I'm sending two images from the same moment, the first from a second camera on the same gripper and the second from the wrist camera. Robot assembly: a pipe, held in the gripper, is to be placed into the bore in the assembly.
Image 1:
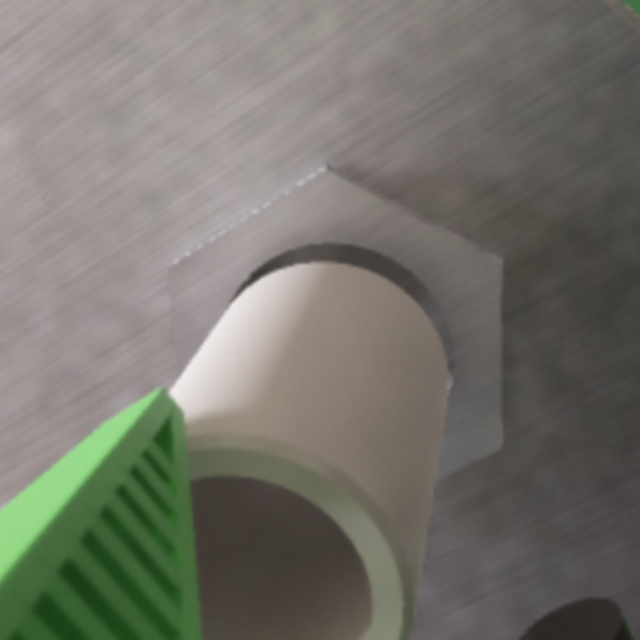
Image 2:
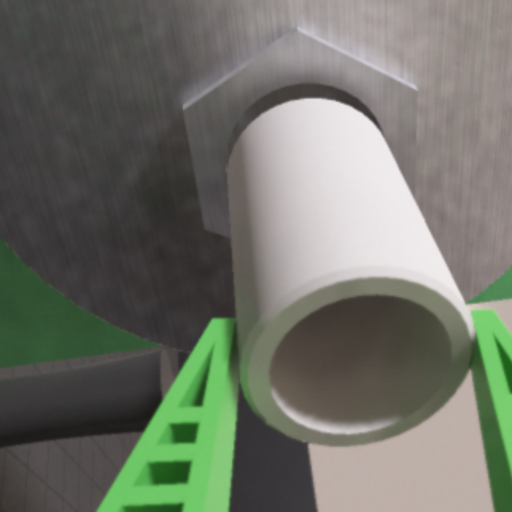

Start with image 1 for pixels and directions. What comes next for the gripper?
It's lined up and straight, so guide it straight in.
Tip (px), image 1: (327, 379)
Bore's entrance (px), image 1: (334, 358)
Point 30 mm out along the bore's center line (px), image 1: (305, 429)
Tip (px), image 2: (311, 177)
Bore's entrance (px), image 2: (308, 161)
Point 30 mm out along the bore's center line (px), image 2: (324, 222)
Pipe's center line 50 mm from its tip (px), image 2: (344, 302)
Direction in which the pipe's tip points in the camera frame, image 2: [-0.20, -0.58, 0.79]
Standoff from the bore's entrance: 9 mm
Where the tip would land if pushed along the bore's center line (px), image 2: (306, 161)
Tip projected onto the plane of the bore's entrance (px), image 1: (334, 360)
